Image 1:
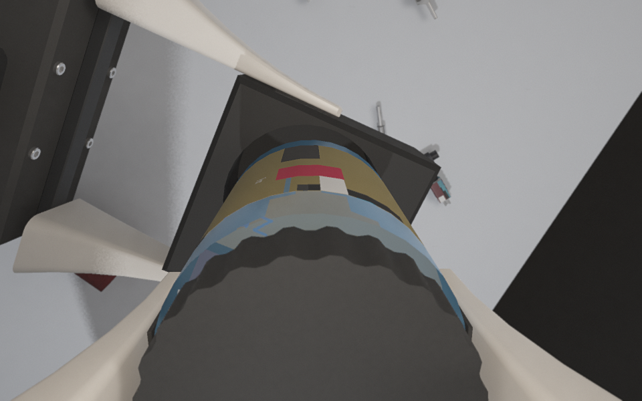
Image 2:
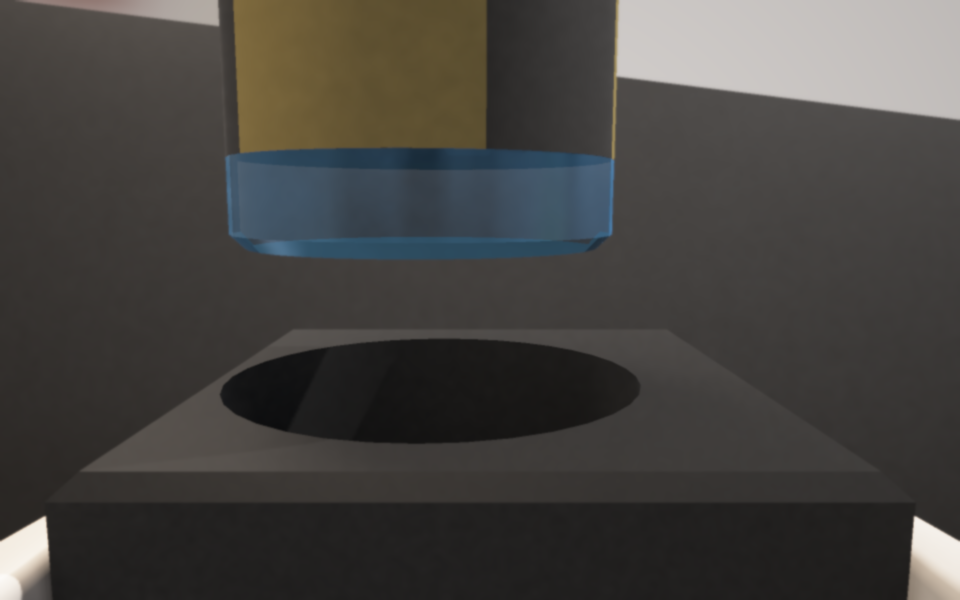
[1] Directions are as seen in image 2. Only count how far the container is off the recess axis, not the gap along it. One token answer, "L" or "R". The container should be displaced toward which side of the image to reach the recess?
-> R

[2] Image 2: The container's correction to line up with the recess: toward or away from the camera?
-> Toward

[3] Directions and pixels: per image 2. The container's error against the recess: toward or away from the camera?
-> Away

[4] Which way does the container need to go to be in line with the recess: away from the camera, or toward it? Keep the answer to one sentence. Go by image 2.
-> It needs to go toward the camera.
